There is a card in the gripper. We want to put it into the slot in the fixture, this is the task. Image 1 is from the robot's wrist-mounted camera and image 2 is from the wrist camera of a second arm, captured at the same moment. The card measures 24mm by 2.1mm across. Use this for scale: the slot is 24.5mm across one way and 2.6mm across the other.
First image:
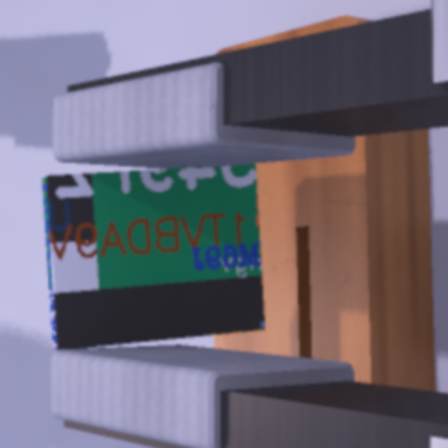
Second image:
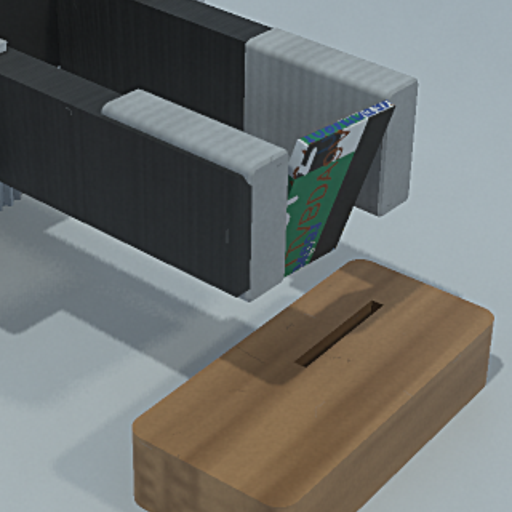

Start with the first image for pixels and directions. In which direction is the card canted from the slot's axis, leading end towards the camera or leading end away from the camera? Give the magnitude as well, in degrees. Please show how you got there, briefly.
Leading end at [257, 247]
30 mm back along its center line: [62, 262]
If it were straight, that would be at [92, 244]
The difference has a component of 37.3 px away from the camera
At about 4.47 px/mm, that's 37.3 / 4.47 = 8.3 mm
Its tail end leans asin(8.3 / 30) = 16° that way, so its leading end points towards the camera
Final answer: Towards, 16°
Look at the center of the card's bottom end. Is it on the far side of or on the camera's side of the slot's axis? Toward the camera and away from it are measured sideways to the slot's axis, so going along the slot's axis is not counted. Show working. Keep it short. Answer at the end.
The first image: leading end at [257, 247], slot at [304, 304]
The second image: leading end at [289, 269], slot at [340, 332]
Let g be the gap along the axis, d the offset away from the first image's camera, and s the offset downward in the first image
s ≈ -8.7 mm
In the first image it looks 6.2 mm out along the axis: 0.67 g + 0.74 d + 0.03 s = 6.2
In the second image it looks 10.3 mm out along the axis: 0.81 g - 0.32 d + 0.48 s = 10.3
Solving: g = 15.7 mm, d = -5.5 mm
Final answer: Camera's side
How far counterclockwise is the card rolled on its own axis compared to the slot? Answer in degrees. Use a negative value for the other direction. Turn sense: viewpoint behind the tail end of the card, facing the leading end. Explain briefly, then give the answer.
Across its leading end, its midline runs from [252, 164] to [262, 329]
Matched to the slot, that would run from [251, 164] to [264, 329]
So it's rolled about 2° clockwise
Final answer: -2
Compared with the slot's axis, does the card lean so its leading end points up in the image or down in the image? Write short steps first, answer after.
Leading end at [257, 247]
30 mm back along its center line: [62, 262]
If it were straight, that would be at [92, 244]
The difference has a component of 16.4 px down in the image
At about 7.46 px/mm, that's 16.4 / 7.46 = 2.2 mm
Its tail end leans asin(2.2 / 30) = 4° that way, so its leading end points up in the image
Final answer: Up
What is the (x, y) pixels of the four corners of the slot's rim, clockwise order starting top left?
[296, 226], [308, 225], [312, 384], [299, 383]
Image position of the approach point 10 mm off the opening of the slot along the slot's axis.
[258, 305]
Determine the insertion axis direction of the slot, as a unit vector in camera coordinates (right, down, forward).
[0.85, 0.01, 0.53]
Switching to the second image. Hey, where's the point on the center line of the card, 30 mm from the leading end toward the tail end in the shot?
[345, 131]
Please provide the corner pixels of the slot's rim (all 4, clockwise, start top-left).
[293, 362], [372, 300], [383, 305], [305, 367]
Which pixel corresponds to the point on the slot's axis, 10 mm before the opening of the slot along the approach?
[343, 286]
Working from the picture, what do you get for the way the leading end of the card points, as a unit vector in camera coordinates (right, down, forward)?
[-0.33, 0.76, 0.56]
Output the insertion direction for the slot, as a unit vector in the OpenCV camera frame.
[-0.06, 0.86, 0.50]
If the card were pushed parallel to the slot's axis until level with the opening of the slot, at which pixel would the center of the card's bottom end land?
[286, 343]
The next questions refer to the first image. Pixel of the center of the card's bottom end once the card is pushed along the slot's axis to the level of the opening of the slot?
[331, 248]
